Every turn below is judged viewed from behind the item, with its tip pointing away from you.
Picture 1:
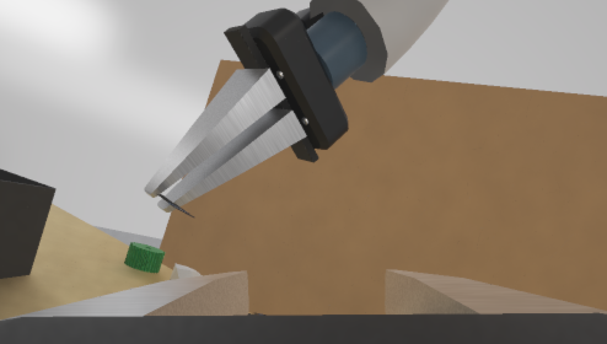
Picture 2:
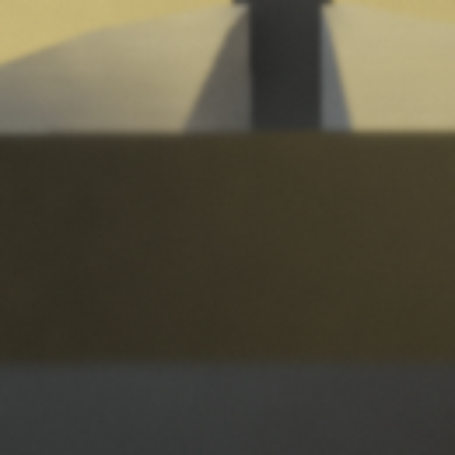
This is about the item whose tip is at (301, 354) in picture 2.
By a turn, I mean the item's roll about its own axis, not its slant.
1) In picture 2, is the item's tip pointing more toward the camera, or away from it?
away
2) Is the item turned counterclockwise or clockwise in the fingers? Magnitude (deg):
clockwise, 20.2°
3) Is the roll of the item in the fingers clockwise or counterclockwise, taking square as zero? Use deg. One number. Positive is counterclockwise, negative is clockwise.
-20.2
